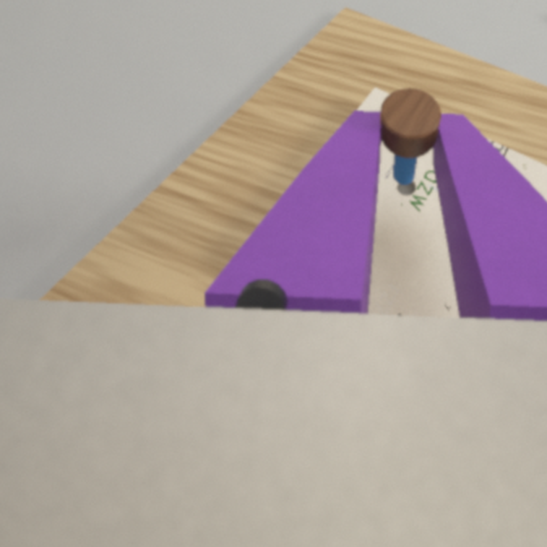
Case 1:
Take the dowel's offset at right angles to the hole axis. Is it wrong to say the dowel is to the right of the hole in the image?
Yes
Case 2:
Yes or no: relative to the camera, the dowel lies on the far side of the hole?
No
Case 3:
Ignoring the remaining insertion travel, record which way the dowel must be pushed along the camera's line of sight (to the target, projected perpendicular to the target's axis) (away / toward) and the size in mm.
Away, 11.3 mm
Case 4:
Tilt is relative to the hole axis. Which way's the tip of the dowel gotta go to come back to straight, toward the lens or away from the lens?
Toward
